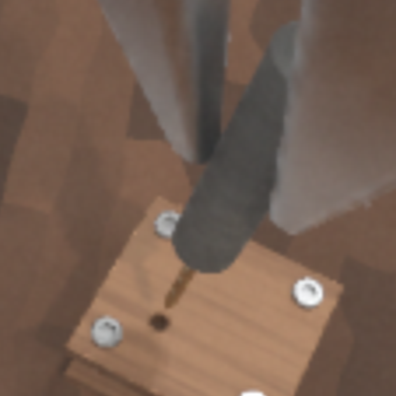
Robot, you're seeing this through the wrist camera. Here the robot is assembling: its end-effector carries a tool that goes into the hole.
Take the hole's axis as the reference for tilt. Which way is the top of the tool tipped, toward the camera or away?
away
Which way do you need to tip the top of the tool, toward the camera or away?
toward
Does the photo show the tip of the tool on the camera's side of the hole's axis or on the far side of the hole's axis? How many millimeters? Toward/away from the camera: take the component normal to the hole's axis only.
0.3 mm to the camera's side
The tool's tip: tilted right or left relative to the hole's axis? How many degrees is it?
8° left
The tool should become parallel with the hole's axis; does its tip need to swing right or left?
right
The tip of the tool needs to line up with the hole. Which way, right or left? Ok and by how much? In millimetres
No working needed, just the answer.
0.6 mm left
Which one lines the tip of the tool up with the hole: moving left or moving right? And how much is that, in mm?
0.6 mm left
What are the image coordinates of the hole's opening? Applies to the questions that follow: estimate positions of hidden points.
(159, 320)
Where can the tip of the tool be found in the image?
(166, 308)
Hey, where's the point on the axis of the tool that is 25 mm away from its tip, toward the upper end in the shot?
(206, 240)
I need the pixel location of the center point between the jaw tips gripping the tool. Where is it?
(244, 178)
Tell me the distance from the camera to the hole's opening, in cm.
16.5 cm
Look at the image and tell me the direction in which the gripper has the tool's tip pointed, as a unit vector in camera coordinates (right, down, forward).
[-0.21, 0.46, 0.86]
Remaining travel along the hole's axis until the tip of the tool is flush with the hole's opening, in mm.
6.9 mm
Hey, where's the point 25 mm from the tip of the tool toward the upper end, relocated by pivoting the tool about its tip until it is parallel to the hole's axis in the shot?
(182, 243)
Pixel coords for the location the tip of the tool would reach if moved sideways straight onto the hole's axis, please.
(162, 305)
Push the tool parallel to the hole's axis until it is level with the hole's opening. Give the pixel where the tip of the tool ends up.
(162, 323)
